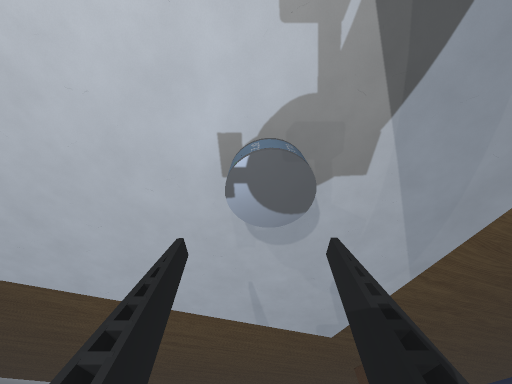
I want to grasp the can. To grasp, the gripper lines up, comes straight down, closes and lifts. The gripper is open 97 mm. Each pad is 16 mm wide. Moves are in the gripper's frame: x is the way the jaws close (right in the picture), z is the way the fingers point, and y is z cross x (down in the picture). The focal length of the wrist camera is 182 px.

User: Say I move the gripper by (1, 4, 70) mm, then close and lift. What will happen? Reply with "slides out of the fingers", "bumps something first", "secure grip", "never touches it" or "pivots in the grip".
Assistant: bumps something first
